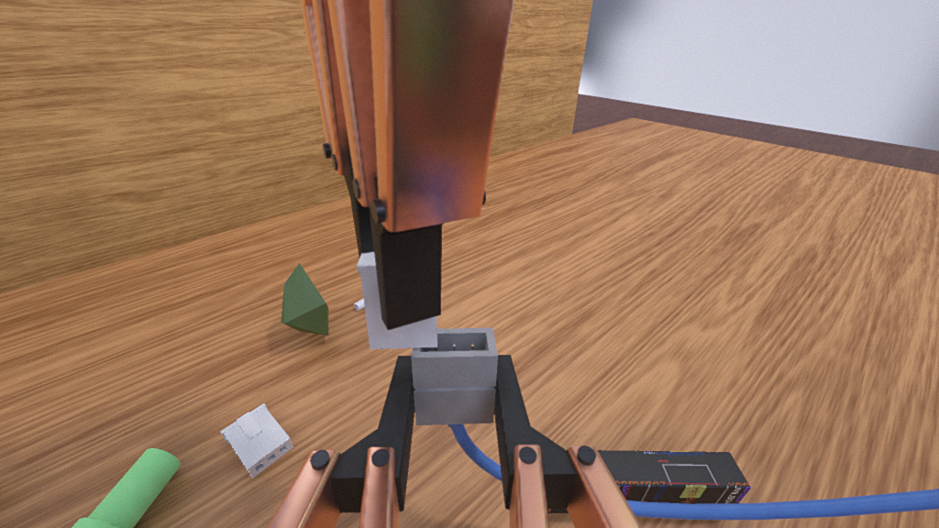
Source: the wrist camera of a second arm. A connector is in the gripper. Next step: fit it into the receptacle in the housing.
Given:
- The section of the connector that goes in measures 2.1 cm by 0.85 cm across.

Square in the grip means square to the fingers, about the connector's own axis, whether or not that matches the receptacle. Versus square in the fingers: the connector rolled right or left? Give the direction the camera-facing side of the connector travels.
Left
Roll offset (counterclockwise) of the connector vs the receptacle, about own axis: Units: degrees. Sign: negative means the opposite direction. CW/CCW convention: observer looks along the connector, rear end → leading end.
1
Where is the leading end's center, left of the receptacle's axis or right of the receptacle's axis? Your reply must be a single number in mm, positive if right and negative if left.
-16.0
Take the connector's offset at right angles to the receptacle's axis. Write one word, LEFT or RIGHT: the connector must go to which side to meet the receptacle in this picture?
RIGHT
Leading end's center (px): [404, 340]
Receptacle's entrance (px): [454, 341]
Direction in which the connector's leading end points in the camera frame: [-0.01, 0.89, 0.45]
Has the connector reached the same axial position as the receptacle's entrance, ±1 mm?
Yes
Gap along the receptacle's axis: 0.6 mm
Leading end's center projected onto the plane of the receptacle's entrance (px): [405, 341]
